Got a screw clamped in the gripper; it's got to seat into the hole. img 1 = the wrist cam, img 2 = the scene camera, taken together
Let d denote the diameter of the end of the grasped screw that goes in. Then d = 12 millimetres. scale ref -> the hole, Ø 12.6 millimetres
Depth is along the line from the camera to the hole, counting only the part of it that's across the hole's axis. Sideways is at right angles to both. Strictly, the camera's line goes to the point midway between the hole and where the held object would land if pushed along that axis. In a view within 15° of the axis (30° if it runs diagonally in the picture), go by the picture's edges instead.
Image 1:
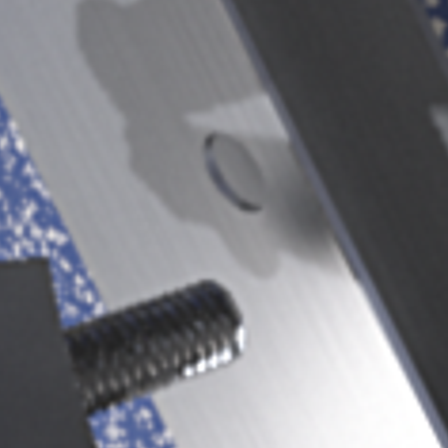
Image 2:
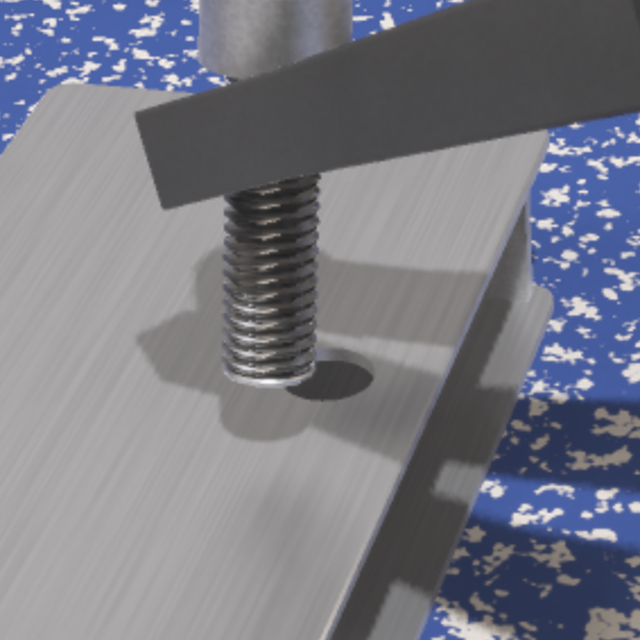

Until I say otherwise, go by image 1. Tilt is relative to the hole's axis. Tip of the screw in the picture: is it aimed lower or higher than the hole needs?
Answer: lower

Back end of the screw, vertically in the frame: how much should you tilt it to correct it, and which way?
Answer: 12.3°, down

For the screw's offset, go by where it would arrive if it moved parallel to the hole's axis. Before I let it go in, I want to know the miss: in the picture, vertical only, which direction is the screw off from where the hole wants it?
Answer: Down

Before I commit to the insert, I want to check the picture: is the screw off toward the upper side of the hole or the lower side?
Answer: It's off toward the lower side in the picture.
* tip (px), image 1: (221, 319)
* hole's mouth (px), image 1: (233, 172)
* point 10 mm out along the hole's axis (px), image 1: (179, 205)
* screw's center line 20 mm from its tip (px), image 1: (96, 364)
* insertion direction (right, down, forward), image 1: [0.82, -0.43, 0.39]
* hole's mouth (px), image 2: (326, 374)
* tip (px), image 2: (268, 371)
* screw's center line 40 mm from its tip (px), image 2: (274, 61)
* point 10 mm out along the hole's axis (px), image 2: (322, 308)
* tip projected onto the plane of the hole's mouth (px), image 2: (273, 444)
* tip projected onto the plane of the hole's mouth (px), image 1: (278, 280)
